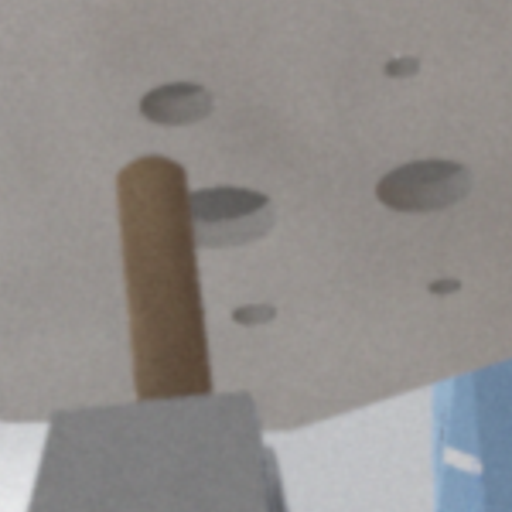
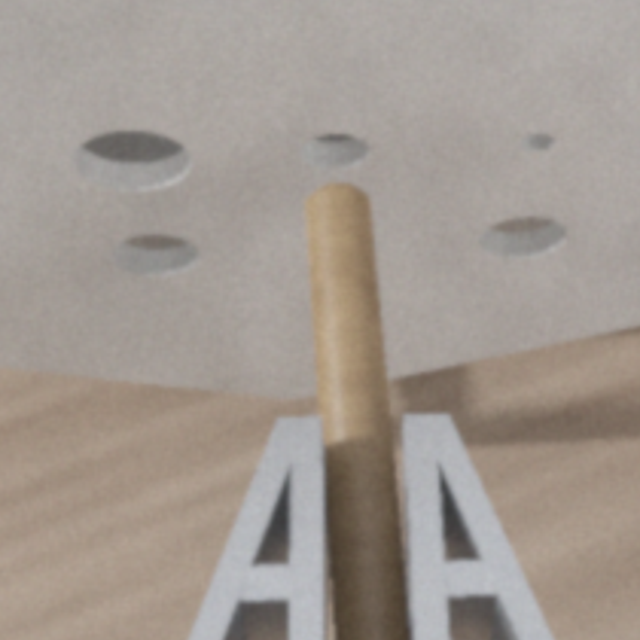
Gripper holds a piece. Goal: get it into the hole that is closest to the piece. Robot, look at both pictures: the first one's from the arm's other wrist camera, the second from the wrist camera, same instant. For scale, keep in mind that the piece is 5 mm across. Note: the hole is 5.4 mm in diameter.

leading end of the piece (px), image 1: (150, 168)
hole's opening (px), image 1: (177, 104)
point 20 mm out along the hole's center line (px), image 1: (196, 370)
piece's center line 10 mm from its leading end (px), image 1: (163, 297)
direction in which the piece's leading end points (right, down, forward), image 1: [-0.08, -0.71, 0.70]
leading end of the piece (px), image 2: (337, 192)
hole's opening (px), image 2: (335, 152)
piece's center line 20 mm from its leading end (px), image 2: (358, 457)
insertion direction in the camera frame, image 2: [-0.04, -0.78, 0.62]
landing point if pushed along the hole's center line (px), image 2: (334, 137)
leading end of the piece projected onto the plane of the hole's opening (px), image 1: (146, 109)

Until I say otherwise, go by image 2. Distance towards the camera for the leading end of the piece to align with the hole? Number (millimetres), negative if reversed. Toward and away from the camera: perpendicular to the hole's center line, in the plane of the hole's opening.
-2

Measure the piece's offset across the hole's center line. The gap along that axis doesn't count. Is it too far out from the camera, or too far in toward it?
Too far in toward the camera, 2 mm.

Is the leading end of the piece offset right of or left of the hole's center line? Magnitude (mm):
0 mm

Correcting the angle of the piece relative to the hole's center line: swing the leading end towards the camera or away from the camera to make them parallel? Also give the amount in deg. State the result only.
3° away

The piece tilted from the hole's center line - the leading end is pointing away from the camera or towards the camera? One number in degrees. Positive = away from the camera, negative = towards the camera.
-3

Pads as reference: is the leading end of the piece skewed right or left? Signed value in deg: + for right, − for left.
-3

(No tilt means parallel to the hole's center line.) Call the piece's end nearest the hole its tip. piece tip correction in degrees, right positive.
2

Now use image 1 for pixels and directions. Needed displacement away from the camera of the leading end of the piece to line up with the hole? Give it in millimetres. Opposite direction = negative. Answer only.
0
